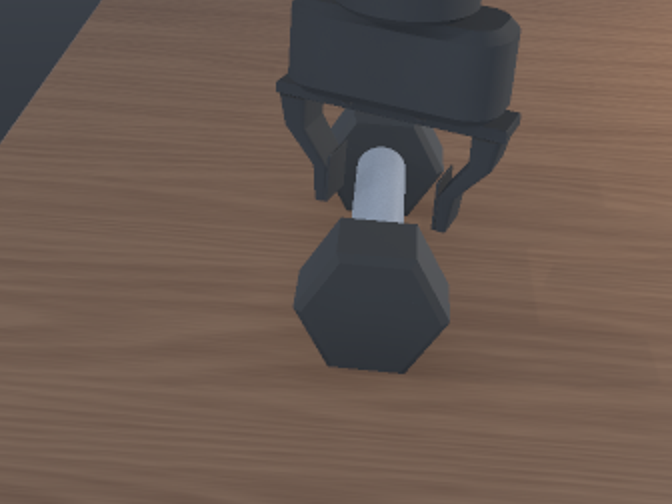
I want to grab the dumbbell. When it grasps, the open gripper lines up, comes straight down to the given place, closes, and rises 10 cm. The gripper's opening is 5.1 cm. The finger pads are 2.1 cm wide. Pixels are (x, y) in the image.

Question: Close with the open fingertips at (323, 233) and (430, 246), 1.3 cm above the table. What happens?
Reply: It's held firmly, and lifts cleanly.
